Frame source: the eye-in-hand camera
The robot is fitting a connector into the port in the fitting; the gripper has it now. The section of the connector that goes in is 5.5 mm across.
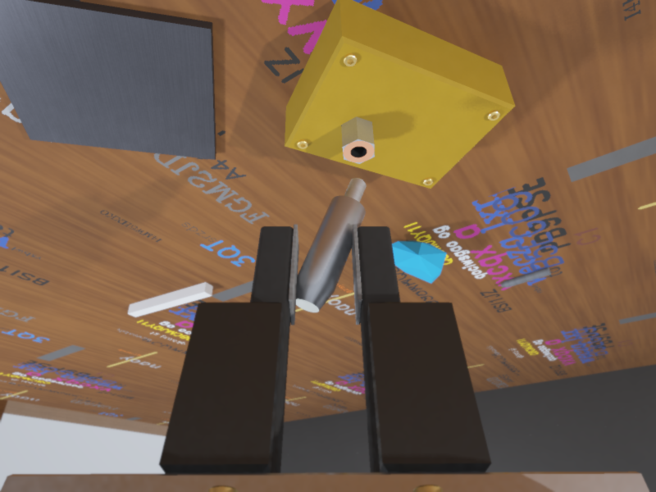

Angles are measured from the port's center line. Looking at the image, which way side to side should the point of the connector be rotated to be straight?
Left

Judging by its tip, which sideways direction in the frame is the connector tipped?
Right

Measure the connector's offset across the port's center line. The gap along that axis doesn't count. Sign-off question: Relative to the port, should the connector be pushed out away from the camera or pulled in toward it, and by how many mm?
Out away from the camera, 5.2 mm

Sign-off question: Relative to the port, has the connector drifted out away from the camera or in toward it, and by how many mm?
In toward the camera, 5.2 mm

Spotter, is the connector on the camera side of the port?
Yes

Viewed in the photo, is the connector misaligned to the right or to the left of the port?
Left
